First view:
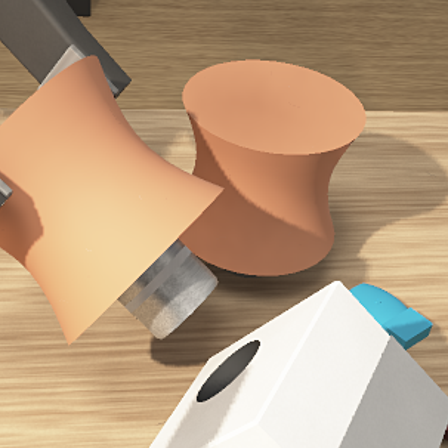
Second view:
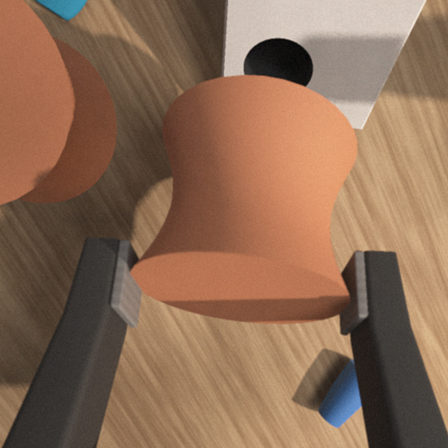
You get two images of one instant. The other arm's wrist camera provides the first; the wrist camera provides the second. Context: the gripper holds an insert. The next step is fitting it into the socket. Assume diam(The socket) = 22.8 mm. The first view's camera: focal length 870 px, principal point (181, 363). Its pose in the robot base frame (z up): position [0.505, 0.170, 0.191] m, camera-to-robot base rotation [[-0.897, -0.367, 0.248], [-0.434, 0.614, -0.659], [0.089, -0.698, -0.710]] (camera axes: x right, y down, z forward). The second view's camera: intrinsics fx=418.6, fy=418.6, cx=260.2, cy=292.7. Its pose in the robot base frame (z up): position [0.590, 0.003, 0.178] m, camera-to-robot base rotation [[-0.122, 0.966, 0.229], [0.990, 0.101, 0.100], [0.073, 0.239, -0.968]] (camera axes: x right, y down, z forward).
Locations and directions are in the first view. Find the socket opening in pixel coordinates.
(227, 370)
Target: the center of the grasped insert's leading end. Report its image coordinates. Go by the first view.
(189, 310)
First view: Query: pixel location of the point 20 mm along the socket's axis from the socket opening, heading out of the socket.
(175, 316)
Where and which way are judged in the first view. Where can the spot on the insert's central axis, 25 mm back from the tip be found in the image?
(120, 241)
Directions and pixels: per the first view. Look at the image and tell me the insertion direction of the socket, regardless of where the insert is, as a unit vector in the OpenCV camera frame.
[0.69, 0.70, 0.20]
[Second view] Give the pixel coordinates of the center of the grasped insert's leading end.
(264, 108)
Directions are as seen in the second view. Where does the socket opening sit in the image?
(278, 70)
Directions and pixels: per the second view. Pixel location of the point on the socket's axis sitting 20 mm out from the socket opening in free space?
(275, 118)
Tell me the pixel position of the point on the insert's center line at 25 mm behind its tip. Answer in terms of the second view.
(255, 179)
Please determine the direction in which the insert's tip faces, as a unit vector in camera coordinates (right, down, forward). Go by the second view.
[0.11, -0.95, 0.30]
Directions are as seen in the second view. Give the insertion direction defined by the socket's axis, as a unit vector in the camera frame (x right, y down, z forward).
[0.06, -0.93, 0.36]
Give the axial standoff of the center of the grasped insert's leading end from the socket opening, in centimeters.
1.84
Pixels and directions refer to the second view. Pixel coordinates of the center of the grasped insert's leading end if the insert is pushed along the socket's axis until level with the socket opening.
(268, 64)
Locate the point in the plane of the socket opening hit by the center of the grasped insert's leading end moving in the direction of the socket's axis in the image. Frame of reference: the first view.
(237, 360)
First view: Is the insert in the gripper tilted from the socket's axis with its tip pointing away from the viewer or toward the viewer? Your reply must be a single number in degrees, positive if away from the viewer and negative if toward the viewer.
-4
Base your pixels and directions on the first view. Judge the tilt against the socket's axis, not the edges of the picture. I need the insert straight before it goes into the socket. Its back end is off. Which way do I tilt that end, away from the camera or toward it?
Toward the camera.
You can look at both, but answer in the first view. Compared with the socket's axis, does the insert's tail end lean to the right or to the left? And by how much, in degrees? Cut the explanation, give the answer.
1° left
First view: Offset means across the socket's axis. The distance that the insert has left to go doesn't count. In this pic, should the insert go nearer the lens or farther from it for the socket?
Nearer
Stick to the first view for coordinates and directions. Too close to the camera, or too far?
Too far.
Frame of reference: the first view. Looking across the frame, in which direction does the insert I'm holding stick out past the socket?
To the right.
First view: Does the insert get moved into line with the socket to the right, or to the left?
left
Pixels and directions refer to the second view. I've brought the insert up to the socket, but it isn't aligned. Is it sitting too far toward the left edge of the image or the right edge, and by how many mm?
The left edge, 3.4 mm
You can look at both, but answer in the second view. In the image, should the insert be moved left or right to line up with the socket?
Right
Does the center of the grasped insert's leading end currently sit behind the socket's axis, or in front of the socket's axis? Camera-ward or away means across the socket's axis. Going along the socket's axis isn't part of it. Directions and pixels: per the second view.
In front
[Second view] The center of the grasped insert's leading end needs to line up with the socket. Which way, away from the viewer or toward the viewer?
Away
